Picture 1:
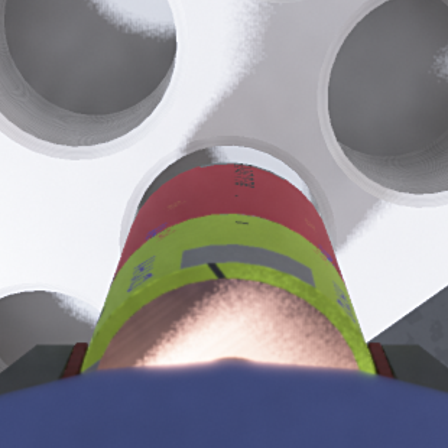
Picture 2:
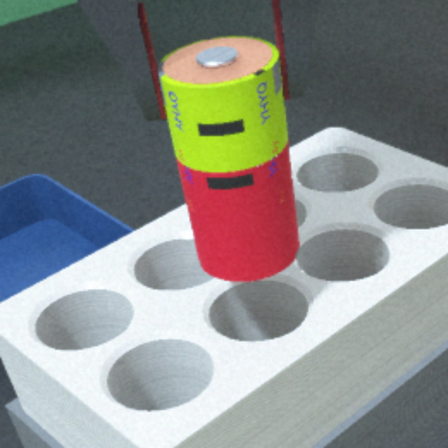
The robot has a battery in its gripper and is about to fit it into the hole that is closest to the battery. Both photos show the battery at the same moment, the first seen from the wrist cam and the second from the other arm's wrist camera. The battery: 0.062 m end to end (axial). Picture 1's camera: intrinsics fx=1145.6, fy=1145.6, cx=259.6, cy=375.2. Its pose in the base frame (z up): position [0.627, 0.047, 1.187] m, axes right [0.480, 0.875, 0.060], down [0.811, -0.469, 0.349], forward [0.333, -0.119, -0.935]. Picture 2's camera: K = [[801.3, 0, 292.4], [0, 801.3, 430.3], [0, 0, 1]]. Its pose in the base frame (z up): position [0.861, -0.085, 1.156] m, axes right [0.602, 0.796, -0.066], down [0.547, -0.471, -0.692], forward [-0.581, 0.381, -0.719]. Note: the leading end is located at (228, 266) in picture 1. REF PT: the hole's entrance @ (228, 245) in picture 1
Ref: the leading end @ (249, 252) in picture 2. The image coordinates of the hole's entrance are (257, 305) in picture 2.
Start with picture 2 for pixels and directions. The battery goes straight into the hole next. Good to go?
Not yet. Move the battery 0.0008 m right and 0.0016 m to the near side. Then push it straight in.
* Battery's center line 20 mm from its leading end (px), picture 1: (228, 302)
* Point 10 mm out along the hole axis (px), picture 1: (230, 259)
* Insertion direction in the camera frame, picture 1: [-0.06, -0.35, 0.94]
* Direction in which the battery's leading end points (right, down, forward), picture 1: [-0.03, -0.35, 0.94]
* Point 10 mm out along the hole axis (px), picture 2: (255, 281)
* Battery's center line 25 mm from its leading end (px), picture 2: (237, 181)
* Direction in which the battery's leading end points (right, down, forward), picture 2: [0.10, 0.69, 0.72]
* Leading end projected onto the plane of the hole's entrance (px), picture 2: (255, 302)
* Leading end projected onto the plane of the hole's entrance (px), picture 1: (224, 236)
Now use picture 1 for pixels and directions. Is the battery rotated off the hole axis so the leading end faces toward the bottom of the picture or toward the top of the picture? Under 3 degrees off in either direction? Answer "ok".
ok
